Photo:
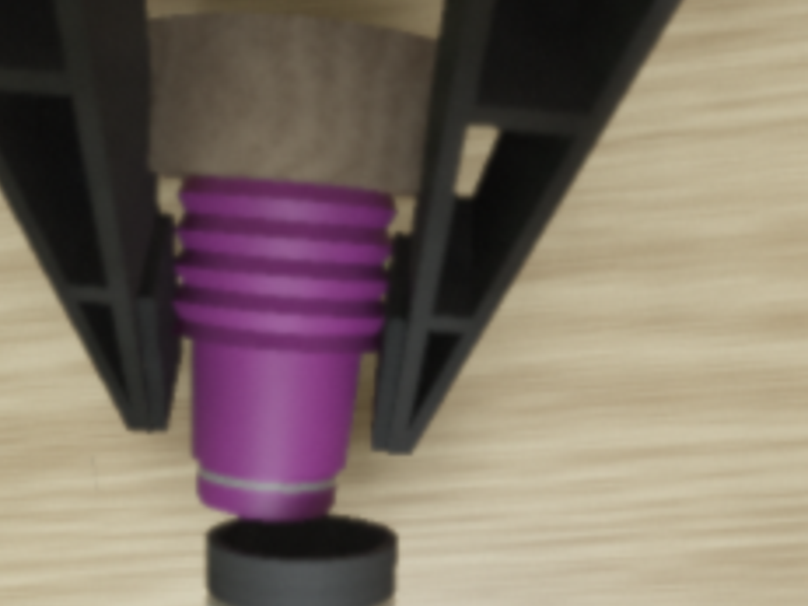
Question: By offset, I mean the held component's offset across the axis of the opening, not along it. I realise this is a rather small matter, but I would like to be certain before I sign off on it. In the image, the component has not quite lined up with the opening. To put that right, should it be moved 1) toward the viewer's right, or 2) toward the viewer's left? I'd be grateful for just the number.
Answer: 1

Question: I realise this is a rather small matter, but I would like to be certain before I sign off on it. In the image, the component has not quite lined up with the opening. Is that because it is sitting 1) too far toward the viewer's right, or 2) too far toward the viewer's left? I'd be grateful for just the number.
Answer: 2

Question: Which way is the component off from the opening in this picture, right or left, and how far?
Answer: Left, 5.3 mm

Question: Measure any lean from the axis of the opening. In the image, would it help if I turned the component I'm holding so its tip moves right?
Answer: Yes

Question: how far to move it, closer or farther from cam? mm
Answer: closer, 4.4 mm

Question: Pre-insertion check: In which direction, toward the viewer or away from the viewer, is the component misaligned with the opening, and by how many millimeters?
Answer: Away from the viewer, 4.4 mm
